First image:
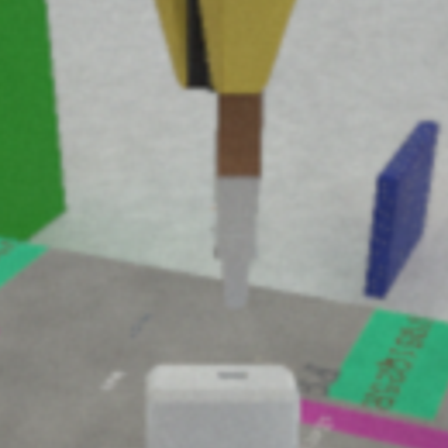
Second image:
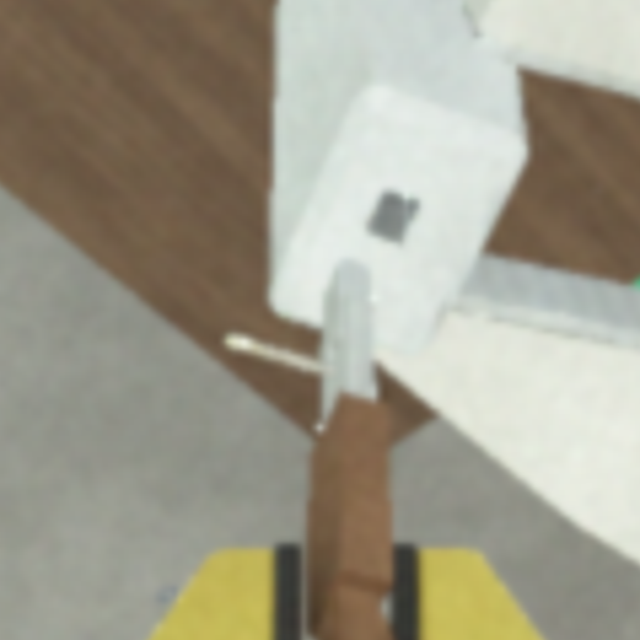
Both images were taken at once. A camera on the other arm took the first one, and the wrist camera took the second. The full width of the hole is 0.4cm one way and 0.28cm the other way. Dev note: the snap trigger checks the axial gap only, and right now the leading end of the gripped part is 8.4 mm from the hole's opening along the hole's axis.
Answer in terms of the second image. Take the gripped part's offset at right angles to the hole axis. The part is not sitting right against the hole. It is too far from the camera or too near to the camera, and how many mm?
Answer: Too near to the camera, by 1.6 mm.
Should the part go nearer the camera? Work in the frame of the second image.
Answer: No
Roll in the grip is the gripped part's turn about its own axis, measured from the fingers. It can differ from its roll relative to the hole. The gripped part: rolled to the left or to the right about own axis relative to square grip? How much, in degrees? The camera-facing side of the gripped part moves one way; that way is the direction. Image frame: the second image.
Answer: Hard to tell from this view: probably between 7° right and 37° right. I'd look again from closer, or from another side.
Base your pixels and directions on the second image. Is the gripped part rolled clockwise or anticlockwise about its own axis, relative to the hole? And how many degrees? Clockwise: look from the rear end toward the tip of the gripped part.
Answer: Hard to tell from this view: somewhere between 25° clockwise and 5° anticlockwise. I'd look again from closer, or from another side.
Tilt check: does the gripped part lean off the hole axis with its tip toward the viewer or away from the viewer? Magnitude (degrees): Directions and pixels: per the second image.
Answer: 0°
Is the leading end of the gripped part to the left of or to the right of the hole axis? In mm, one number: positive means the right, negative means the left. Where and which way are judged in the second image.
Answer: -3.2
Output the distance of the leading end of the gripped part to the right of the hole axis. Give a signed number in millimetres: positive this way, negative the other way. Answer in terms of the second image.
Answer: -3.2
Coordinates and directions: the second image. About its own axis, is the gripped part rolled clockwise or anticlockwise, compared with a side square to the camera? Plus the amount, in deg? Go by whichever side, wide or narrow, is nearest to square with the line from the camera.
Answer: Unclear from this view: somewhere between 41° clockwise and 11° clockwise. A closer look or another angle would help.
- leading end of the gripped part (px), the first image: (234, 307)
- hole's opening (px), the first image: (232, 374)
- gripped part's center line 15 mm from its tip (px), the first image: (237, 194)
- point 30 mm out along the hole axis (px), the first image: (238, 144)
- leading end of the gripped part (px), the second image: (346, 268)
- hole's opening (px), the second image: (392, 217)
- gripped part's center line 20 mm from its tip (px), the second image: (348, 459)
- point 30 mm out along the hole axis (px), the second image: (403, 495)
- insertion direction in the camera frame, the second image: [-0.06, -0.71, 0.70]
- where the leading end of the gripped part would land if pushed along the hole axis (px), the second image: (345, 198)
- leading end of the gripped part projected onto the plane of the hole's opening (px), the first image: (232, 366)
